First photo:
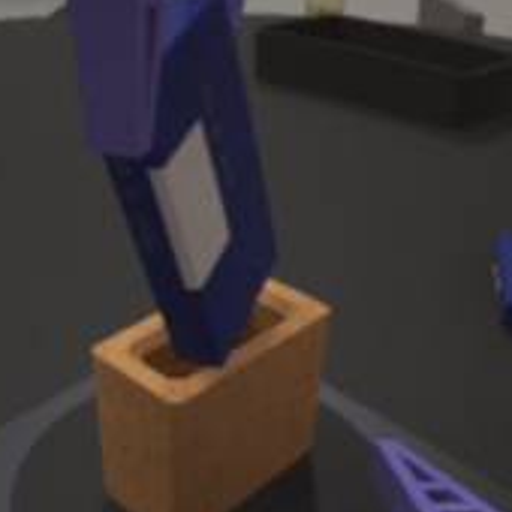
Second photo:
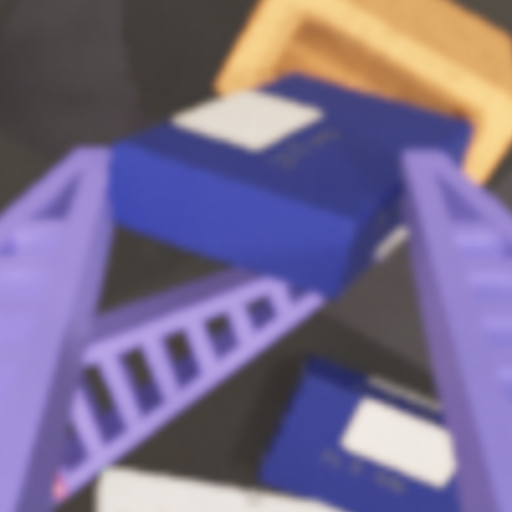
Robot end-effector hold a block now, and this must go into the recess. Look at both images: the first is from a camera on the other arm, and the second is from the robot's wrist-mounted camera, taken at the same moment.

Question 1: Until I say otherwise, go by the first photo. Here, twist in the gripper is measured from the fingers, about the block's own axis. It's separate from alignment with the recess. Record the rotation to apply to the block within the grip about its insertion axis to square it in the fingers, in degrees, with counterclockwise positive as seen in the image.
+12°
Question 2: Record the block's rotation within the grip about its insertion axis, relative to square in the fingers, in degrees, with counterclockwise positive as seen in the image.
-12°
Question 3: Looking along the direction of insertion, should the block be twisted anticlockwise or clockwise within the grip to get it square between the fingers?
anticlockwise
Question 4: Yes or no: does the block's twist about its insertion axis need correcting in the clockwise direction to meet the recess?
Yes
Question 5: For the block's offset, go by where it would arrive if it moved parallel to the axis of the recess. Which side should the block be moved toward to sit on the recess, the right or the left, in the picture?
left
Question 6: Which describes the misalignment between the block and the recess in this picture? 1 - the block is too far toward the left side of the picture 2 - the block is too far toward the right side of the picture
2
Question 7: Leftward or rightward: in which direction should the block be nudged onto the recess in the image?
Leftward
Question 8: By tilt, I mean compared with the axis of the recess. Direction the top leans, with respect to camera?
Toward the camera.
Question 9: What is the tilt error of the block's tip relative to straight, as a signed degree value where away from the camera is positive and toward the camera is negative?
+14°
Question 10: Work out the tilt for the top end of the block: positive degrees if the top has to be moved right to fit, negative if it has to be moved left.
+12°
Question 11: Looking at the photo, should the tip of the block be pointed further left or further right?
It should be pointed further left.
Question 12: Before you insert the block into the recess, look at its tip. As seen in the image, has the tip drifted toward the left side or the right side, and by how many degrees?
The right side, 12 degrees
